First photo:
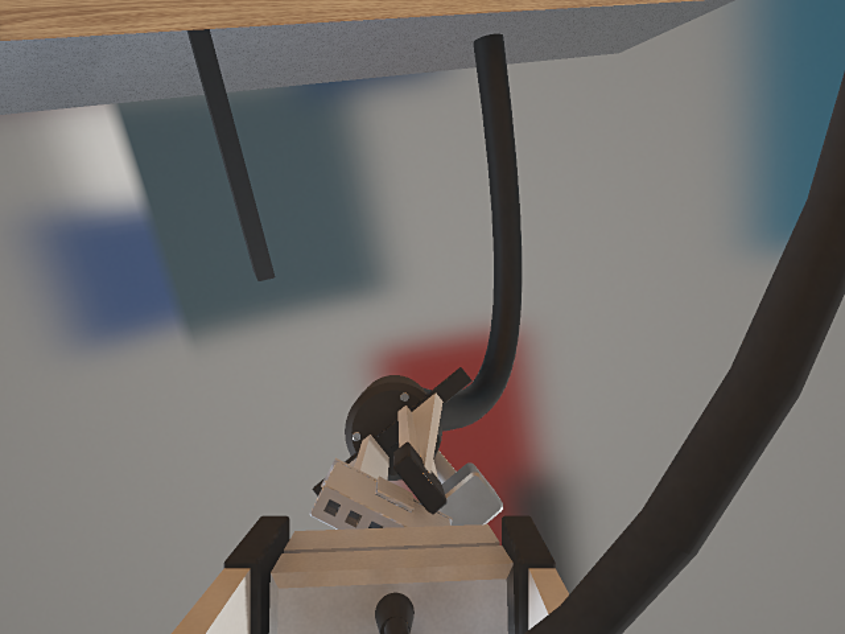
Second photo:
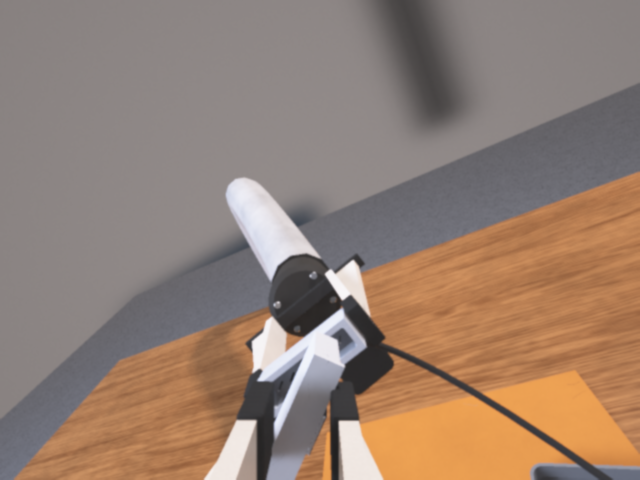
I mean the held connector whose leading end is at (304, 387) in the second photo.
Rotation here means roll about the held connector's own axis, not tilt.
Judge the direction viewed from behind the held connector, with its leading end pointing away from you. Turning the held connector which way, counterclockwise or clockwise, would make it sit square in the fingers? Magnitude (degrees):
counterclockwise, 24 deg

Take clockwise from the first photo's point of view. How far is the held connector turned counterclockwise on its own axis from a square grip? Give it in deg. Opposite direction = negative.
24

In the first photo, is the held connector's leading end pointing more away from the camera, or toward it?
toward

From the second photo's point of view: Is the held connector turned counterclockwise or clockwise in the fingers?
clockwise
